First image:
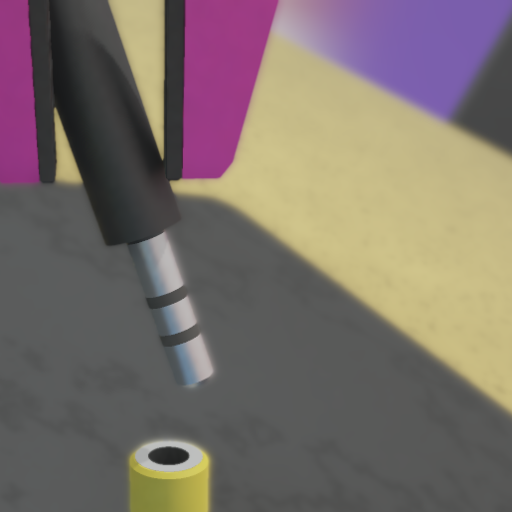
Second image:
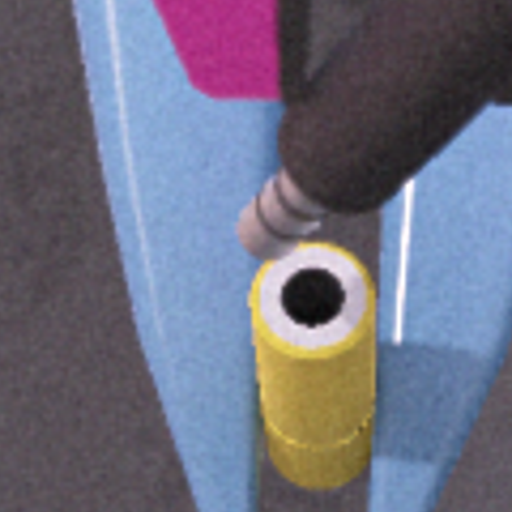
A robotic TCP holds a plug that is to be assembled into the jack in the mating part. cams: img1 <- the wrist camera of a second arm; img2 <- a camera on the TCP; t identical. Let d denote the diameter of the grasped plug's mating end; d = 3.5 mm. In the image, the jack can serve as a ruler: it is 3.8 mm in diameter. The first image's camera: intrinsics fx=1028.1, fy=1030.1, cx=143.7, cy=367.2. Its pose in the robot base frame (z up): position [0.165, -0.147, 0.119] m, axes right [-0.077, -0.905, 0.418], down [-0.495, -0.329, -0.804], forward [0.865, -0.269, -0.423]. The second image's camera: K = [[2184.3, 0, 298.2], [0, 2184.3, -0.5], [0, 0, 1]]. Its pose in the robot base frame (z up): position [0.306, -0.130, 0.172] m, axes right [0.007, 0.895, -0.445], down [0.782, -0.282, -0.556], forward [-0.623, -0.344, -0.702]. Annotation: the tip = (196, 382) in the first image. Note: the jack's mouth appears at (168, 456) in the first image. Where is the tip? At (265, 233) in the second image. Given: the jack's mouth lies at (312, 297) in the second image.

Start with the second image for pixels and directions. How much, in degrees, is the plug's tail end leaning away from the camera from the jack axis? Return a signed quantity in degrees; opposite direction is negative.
-8
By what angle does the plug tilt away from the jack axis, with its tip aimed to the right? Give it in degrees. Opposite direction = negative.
-18
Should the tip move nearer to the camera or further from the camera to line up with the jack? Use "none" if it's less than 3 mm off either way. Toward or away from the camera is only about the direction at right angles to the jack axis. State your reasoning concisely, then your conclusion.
The second image: tip at (265, 233), jack at (312, 297)
The first image: tip at (196, 382), jack at (168, 456)
Let g be the gap along the axis, d the offset away from the second image's camera, and s the offset to the right in the second image
s ≈ -2.3 mm
In the second image it looks 3.6 mm out along the axis: 0.39 g + 0.92 d + 0.02 s = 3.6
In the first image it looks 6.4 mm out along the axis: 0.89 g - 0.45 d - 0.07 s = 6.4
Solving: g = 7.4 mm, d = 0.8 mm
=> none
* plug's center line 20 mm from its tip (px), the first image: (119, 162)
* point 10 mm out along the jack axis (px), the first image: (168, 352)
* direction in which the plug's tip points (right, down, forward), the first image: [0.33, 0.90, 0.27]
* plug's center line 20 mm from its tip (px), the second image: (384, 104)
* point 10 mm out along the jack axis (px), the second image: (308, 223)
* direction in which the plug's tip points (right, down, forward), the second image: [-0.29, 0.39, 0.87]
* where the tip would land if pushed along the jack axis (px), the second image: (270, 287)
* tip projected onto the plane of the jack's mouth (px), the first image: (195, 458)
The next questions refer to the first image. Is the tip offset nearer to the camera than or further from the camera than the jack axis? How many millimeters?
nearer, 0.4 mm
